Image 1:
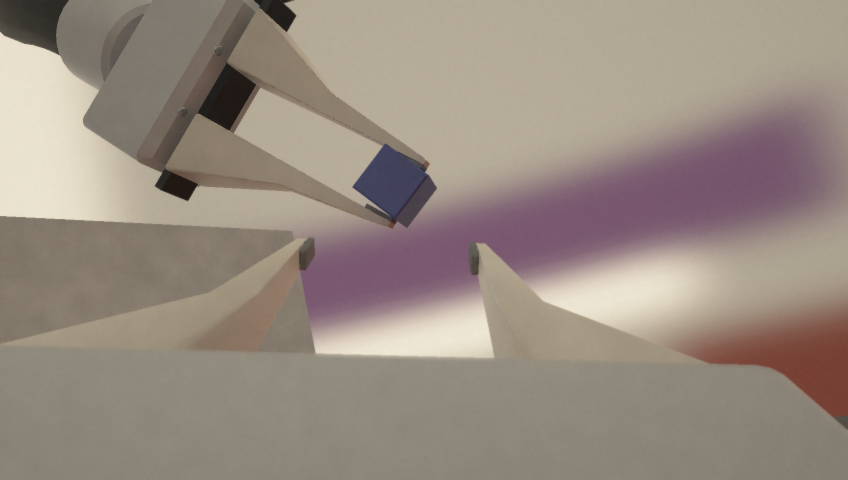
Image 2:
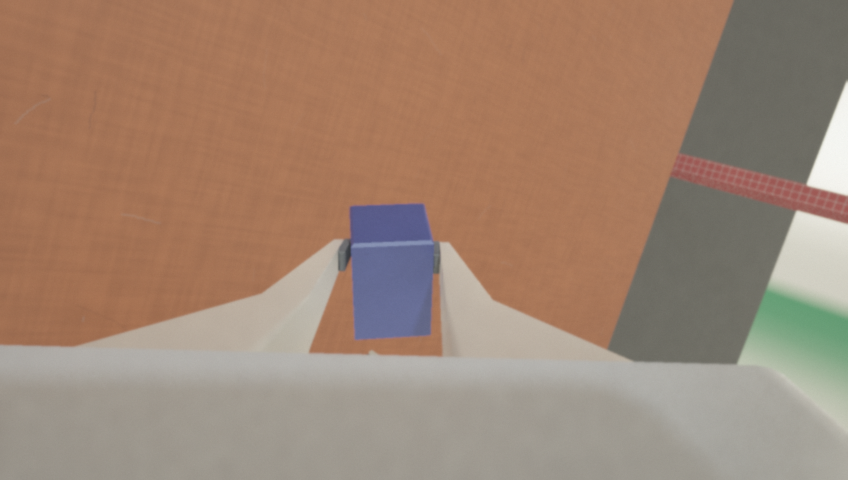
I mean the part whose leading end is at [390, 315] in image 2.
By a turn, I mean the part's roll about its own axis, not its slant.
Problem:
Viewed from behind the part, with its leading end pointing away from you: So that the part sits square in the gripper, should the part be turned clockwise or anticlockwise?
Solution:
clockwise
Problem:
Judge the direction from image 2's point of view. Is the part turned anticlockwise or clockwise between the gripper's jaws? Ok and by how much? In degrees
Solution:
7.5° anticlockwise
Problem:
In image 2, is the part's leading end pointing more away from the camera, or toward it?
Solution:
away
